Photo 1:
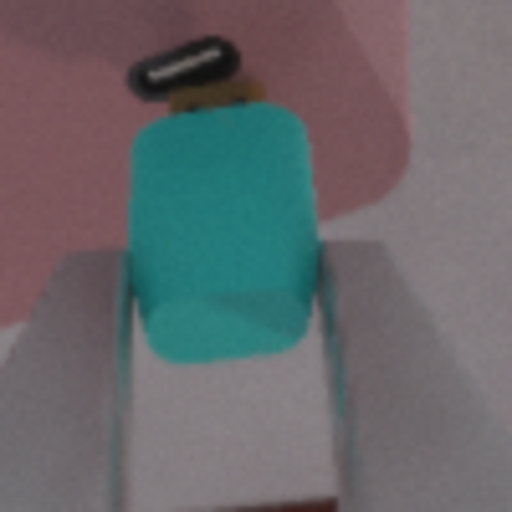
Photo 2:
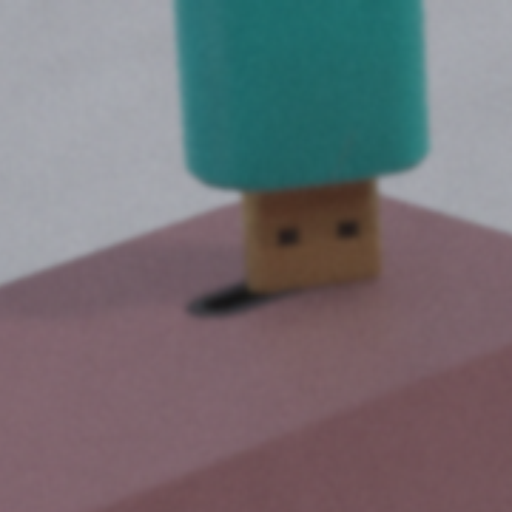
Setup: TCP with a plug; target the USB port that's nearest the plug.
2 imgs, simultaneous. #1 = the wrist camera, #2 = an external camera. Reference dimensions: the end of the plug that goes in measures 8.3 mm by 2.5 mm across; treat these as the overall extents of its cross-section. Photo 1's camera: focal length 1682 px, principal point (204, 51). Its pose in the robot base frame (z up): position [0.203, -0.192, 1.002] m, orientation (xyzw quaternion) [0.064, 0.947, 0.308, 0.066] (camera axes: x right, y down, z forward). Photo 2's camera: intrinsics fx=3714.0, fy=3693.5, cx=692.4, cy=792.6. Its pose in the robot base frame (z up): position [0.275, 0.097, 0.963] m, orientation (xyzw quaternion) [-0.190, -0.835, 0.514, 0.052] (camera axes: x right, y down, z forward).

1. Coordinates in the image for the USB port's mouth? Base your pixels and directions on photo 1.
(183, 70)
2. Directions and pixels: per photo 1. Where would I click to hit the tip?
(217, 94)
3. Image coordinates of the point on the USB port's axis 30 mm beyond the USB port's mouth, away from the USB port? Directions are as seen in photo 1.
(142, 327)
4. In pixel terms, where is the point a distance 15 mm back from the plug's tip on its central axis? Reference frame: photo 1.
(222, 210)
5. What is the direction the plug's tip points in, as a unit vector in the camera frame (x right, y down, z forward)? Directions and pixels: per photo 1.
[-0.02, -0.58, 0.82]
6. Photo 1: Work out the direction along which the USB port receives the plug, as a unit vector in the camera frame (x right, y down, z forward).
[0.09, -0.59, 0.80]
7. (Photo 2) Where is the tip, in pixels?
(315, 281)
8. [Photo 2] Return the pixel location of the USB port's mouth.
(264, 289)
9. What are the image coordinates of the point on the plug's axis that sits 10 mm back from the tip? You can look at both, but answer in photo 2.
(305, 117)
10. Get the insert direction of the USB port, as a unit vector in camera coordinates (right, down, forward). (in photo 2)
[0.11, 0.88, 0.47]
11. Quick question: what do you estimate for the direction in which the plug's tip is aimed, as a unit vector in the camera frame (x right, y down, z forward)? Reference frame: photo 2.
[0.01, 0.90, 0.43]
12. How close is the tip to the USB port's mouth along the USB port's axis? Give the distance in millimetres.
0.6 mm
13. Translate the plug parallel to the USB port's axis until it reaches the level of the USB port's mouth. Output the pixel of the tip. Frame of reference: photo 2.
(316, 290)
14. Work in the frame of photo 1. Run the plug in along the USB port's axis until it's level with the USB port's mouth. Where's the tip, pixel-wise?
(217, 89)
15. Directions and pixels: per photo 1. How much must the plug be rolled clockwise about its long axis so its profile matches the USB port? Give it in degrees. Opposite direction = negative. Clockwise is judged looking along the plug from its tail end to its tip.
-19
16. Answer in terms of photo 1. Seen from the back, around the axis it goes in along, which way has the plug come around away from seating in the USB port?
Clockwise
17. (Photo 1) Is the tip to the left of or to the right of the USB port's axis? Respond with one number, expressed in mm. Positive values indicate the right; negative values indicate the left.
3.1
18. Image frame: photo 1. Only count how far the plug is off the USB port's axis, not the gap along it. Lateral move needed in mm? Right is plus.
-3.1 mm
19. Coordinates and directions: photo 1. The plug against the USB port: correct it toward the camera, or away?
toward the camera
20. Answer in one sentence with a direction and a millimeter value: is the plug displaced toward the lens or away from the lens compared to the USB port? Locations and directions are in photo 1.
It is displaced 1.6 mm away from the lens.
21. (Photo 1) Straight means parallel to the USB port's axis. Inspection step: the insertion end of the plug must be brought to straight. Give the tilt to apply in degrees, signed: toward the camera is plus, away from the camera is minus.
2°
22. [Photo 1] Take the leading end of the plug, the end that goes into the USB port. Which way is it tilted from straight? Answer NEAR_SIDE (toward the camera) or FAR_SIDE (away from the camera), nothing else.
FAR_SIDE
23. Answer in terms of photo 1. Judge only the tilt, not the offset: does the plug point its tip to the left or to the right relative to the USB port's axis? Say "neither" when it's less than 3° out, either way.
Left
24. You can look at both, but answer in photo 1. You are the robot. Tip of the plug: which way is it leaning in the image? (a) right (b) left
b
